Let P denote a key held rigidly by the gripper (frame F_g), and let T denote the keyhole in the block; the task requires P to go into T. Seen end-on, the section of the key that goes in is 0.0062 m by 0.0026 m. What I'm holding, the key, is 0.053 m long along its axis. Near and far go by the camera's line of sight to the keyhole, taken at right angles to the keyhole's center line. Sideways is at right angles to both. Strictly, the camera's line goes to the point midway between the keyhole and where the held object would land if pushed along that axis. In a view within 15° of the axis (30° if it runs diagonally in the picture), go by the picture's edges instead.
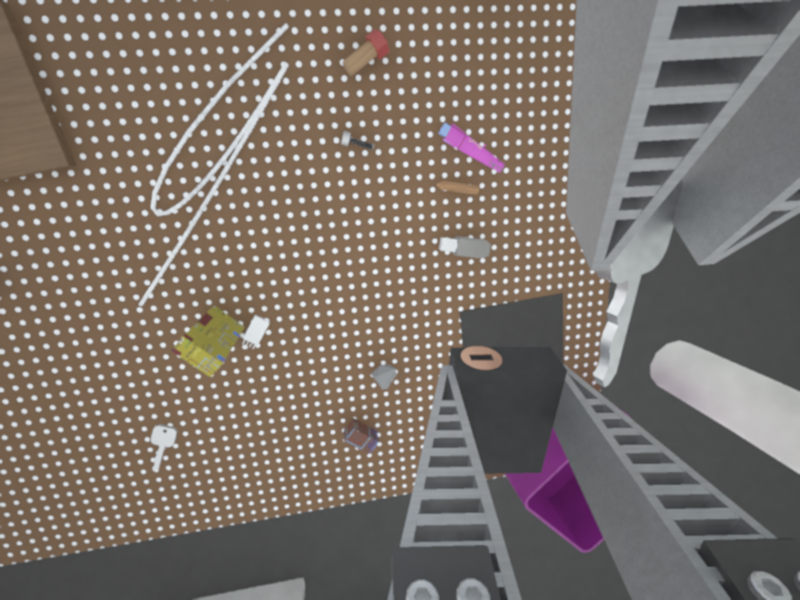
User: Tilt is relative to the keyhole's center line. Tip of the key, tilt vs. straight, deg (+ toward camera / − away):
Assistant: -2°

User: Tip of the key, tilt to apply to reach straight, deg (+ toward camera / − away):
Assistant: 2°

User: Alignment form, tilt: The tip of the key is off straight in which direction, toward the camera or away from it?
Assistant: The tip is off straight by 2° away from the camera.

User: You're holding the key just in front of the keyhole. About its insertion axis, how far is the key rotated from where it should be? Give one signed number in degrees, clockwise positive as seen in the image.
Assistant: -29°

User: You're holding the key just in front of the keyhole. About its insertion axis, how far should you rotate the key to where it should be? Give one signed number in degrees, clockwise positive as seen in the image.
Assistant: +29°

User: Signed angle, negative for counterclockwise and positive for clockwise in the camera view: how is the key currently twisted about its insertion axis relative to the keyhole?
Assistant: -29°

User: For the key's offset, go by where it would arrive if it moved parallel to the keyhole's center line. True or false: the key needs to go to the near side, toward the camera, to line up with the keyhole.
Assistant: False

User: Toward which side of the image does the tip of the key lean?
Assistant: Right

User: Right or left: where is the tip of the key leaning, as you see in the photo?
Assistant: right

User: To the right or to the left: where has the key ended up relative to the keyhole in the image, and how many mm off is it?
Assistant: To the right, 32.3 mm

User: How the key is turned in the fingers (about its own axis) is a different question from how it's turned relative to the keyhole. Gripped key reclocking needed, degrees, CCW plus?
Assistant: -29°

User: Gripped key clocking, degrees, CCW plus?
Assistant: +29°
